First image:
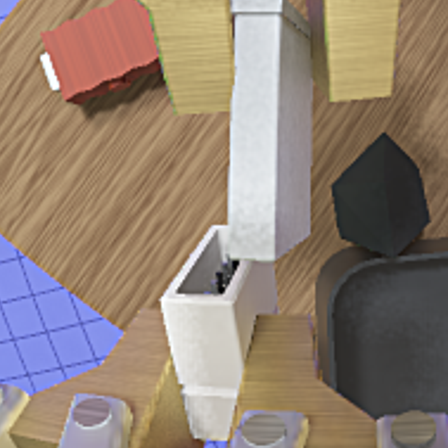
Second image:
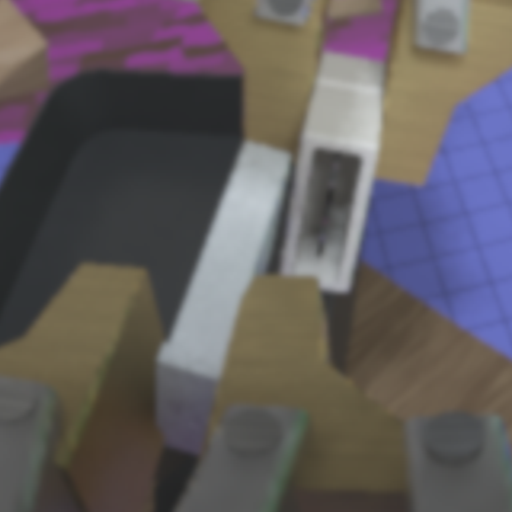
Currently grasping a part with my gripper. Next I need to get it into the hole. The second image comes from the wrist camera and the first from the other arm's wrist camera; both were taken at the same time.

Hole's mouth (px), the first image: (220, 257)
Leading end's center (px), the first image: (273, 246)
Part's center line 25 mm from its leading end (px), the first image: (277, 51)
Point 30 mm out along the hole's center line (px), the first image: (194, 38)
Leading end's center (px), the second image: (258, 200)
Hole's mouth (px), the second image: (325, 219)
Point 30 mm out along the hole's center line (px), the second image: (297, 396)
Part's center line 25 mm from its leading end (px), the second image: (199, 376)
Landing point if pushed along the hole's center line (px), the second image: (262, 184)
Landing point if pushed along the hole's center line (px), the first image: (276, 270)
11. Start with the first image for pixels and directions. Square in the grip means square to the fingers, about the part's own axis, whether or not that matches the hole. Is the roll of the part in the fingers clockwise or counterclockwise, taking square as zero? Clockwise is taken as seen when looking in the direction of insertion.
Clockwise
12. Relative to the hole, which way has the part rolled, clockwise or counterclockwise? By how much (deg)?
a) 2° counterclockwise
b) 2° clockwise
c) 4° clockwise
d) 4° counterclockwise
c
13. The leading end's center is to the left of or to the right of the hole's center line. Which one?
Right
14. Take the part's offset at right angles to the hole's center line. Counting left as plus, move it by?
7 mm
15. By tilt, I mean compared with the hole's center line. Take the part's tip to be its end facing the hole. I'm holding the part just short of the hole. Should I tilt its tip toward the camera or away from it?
Away from the camera.
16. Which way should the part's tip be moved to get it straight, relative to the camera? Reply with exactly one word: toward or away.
away
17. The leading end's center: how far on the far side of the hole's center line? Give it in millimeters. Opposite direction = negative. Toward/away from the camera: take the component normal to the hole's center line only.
-6
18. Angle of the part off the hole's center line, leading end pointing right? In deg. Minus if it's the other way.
-8
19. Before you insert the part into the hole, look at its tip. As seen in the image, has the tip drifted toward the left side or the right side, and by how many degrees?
The left side, 8 degrees
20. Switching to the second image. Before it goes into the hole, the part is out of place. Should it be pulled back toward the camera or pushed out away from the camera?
Pushed out
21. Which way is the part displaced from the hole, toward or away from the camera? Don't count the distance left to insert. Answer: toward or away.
toward
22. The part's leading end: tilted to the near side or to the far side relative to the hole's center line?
Near side
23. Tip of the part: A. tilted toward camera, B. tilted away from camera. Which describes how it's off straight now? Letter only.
A
